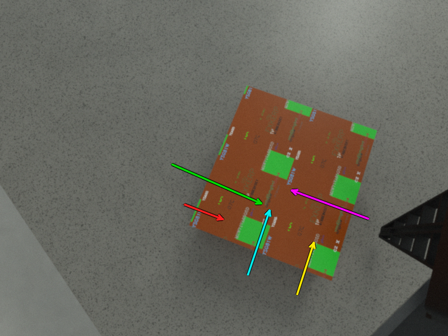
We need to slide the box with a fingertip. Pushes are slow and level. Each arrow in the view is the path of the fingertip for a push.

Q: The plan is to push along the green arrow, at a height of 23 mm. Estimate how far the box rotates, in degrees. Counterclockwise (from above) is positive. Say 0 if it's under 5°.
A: 12

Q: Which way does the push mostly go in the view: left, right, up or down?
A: right
